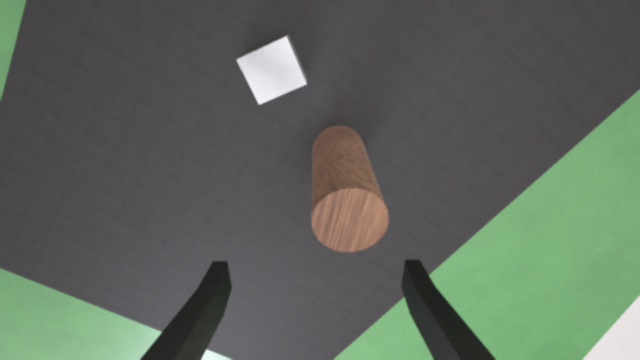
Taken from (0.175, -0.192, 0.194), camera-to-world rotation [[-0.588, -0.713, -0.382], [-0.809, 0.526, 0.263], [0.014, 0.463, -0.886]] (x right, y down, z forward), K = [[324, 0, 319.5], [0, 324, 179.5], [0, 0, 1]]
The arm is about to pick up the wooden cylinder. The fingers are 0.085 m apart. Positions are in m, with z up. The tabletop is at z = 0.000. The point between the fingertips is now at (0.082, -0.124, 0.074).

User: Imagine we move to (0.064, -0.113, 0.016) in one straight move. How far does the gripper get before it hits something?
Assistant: All the way

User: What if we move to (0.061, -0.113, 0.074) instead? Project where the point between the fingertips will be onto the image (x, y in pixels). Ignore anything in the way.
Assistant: (323, 308)

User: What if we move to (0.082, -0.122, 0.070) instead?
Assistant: (312, 270)
